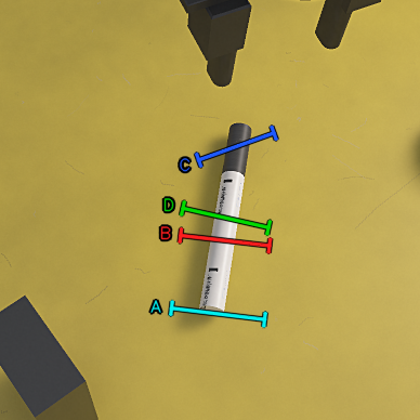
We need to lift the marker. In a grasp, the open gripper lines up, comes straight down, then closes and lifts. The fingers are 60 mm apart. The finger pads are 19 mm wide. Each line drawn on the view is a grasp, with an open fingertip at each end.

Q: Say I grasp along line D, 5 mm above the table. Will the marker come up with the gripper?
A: No
